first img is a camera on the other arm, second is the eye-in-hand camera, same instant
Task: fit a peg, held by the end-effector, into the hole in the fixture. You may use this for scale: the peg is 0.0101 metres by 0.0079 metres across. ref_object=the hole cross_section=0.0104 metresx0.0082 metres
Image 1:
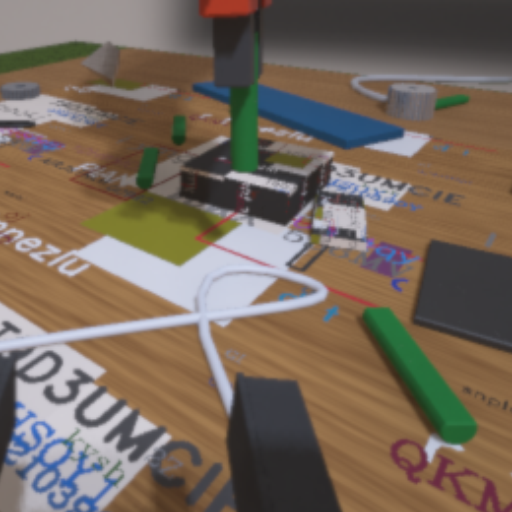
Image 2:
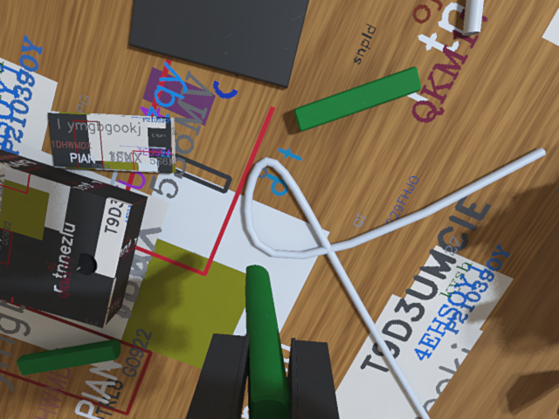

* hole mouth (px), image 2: (85, 264)
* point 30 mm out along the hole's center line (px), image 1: (244, 114)
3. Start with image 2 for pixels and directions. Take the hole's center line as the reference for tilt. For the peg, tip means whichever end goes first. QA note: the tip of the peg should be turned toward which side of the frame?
Right
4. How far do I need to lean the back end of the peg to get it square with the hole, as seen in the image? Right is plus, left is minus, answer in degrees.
-7°
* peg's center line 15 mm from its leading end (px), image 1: (244, 131)
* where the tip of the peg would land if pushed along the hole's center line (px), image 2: (259, 245)
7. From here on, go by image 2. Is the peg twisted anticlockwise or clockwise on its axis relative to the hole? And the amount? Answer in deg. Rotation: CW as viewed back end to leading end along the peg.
14° anticlockwise
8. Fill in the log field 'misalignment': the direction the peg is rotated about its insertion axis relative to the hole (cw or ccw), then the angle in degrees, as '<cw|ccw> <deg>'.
ccw 14
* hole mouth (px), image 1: (240, 169)
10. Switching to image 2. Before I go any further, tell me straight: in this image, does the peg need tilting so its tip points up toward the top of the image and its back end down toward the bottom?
No
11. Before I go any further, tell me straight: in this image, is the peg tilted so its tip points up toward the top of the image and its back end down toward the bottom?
Yes
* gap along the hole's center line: 30.4 mm
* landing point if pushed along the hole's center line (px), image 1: (239, 238)
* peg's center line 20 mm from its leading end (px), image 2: (257, 314)
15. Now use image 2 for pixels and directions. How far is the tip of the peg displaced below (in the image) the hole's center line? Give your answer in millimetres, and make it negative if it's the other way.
-8.9
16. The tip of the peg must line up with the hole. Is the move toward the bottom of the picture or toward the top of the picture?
down
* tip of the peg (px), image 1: (244, 167)
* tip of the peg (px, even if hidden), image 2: (254, 277)
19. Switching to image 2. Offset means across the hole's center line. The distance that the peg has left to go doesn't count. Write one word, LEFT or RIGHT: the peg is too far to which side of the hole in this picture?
RIGHT
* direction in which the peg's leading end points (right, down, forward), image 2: [-0.11, -0.31, 0.94]
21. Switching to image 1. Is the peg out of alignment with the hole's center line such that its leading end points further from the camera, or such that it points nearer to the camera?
further
